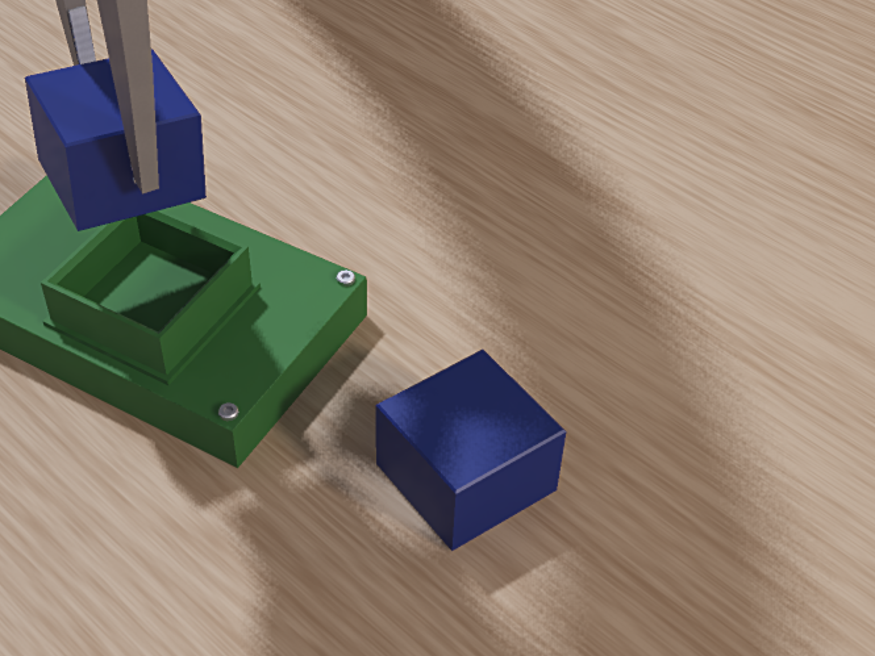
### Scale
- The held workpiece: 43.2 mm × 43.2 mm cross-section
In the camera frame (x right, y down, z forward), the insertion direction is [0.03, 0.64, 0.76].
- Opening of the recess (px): (145,264)
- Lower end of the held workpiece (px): (121,180)
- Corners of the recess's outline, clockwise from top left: (55,280), (134,206), (234,248), (157,327)
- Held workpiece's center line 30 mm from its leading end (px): (111,100)
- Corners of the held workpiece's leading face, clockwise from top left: (41,162), (159,133), (203,199), (79,231)
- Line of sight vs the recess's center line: 47°
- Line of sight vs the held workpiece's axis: 55°
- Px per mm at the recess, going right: 2.9
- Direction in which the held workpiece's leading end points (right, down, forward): [-0.01, 0.71, 0.70]
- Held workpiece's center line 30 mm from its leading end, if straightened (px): (106,105)
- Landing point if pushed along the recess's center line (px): (135,254)

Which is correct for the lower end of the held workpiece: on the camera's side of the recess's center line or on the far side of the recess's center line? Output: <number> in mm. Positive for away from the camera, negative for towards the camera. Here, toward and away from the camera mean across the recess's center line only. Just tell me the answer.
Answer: 5.8

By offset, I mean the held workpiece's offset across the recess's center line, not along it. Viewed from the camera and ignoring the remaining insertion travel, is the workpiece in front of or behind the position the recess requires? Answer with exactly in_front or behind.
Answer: behind

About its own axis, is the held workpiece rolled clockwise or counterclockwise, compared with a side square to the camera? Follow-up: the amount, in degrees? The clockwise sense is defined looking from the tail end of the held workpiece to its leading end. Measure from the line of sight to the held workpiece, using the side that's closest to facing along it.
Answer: Counterclockwise, 15°

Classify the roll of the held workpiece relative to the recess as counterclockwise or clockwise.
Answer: Clockwise

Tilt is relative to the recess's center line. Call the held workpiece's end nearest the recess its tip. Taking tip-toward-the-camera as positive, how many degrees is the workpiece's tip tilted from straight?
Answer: 5 degrees

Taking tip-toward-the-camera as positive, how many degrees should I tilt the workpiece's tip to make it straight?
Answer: -5 degrees
